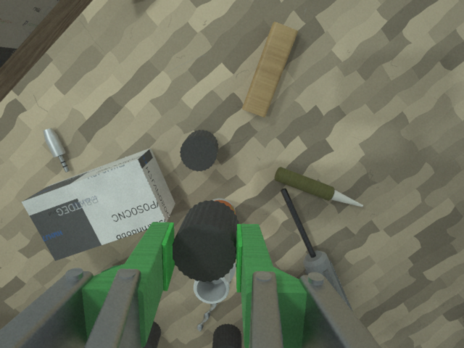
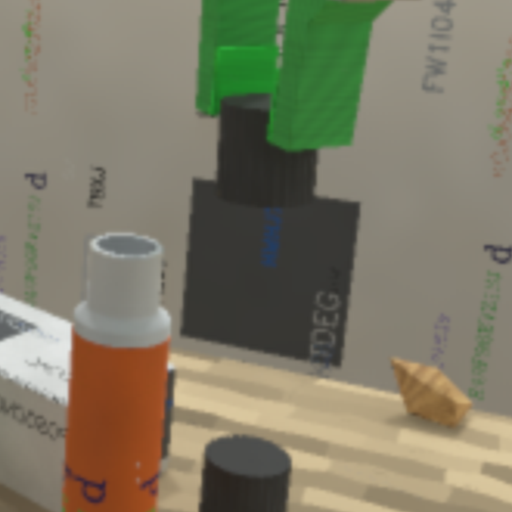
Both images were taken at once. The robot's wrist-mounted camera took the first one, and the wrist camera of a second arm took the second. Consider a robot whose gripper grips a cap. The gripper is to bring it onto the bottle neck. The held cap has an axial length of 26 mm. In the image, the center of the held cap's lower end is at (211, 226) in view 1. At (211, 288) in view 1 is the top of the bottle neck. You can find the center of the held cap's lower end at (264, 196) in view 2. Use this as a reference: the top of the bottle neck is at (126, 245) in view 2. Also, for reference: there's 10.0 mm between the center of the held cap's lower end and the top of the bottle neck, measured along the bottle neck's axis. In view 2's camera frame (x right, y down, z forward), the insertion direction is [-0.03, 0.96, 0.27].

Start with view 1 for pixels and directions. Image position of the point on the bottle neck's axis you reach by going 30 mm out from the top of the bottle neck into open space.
(206, 329)
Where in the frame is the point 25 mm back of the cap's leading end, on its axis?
(203, 252)
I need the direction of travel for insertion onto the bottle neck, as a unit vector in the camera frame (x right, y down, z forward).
[0.01, -0.28, 0.96]
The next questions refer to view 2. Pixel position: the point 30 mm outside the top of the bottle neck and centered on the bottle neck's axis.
(134, 133)
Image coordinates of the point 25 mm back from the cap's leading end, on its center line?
(270, 104)
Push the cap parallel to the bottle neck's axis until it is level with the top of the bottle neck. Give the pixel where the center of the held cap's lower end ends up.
(261, 231)
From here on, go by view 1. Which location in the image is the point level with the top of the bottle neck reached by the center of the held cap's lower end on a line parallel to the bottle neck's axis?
(212, 217)
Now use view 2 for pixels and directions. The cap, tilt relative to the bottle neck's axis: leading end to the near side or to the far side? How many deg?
near side, 3°
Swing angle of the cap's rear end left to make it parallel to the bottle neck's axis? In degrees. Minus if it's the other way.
-2
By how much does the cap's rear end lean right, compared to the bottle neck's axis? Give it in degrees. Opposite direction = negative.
-2
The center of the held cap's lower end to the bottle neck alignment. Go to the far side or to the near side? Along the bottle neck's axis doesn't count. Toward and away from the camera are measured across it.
near side
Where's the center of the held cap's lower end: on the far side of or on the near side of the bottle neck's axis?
far side
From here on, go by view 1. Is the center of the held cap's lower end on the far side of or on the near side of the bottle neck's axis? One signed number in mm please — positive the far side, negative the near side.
-40.7
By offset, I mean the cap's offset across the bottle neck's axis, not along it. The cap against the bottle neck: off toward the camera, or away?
toward the camera
